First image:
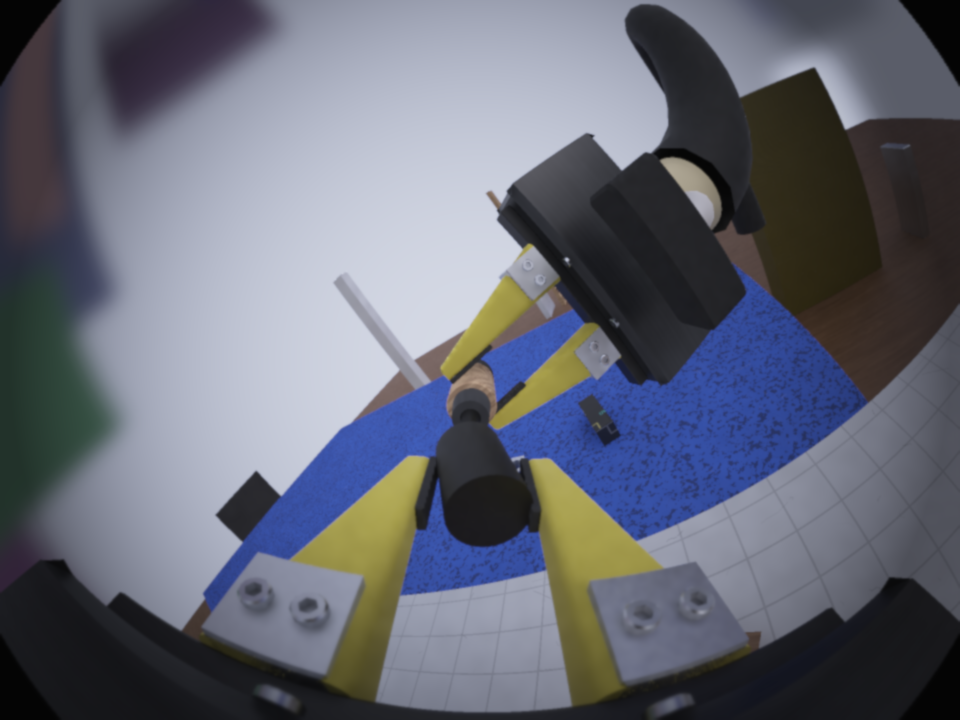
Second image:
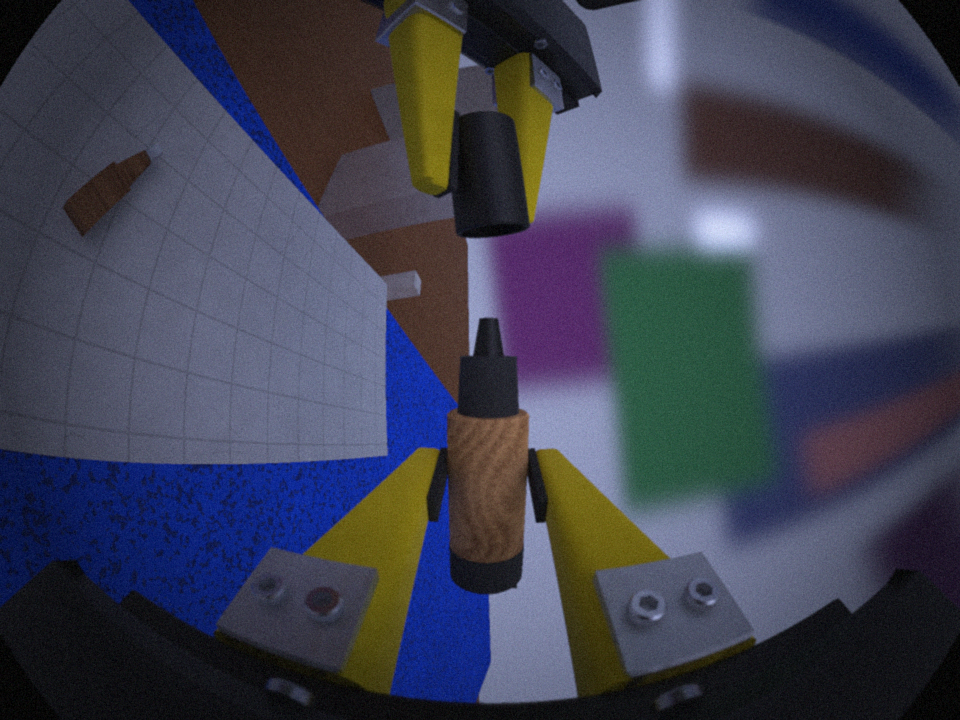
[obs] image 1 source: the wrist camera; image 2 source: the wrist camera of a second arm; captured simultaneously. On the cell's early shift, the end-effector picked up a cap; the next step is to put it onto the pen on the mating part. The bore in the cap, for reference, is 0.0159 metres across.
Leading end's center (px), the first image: [468, 451]
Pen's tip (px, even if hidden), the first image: [469, 428]
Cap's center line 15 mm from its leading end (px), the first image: [477, 478]
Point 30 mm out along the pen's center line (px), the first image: [465, 472]
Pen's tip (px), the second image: [488, 318]
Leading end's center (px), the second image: [493, 231]
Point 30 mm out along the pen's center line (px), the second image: [488, 203]
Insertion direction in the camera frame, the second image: [0.00, 1.00, 0.04]
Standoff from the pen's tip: 21.7 mm
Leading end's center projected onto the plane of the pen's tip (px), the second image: [493, 317]
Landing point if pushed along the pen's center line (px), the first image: [471, 423]
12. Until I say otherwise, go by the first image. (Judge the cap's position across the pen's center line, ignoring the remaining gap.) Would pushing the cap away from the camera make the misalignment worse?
No
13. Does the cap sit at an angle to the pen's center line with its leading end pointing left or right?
Left
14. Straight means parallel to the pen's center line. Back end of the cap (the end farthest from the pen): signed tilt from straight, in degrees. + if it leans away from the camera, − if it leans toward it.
-2°
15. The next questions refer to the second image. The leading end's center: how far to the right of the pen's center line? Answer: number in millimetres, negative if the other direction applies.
1.1
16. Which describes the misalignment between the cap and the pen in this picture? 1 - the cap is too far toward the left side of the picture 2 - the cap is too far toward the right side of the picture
2
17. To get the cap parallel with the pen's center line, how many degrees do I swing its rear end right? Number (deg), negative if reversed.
6
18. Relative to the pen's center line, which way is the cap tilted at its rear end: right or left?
Left
